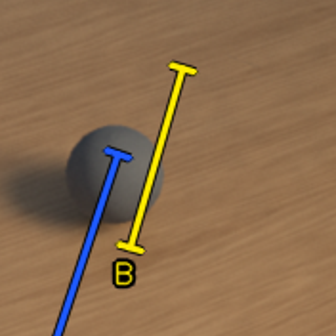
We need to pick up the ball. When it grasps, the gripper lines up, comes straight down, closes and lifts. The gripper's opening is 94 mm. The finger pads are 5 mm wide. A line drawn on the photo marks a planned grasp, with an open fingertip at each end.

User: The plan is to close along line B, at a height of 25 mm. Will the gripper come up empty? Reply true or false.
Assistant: true
